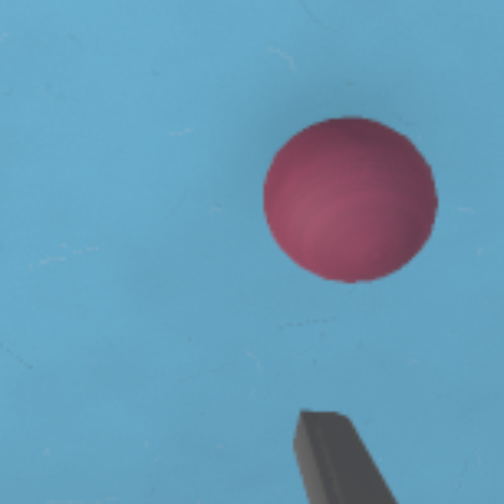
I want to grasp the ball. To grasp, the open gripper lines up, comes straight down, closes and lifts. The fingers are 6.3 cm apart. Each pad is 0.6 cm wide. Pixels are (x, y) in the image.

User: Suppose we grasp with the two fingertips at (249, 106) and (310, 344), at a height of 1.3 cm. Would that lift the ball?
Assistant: No
